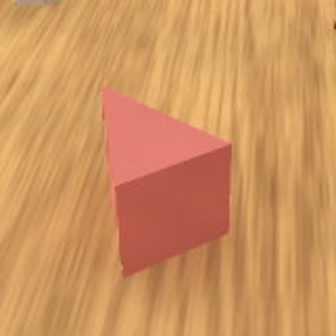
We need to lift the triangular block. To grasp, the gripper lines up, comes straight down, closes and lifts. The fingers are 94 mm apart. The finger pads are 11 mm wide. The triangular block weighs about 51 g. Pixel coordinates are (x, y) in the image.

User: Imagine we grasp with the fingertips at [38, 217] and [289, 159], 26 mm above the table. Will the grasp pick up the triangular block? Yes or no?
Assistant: Yes
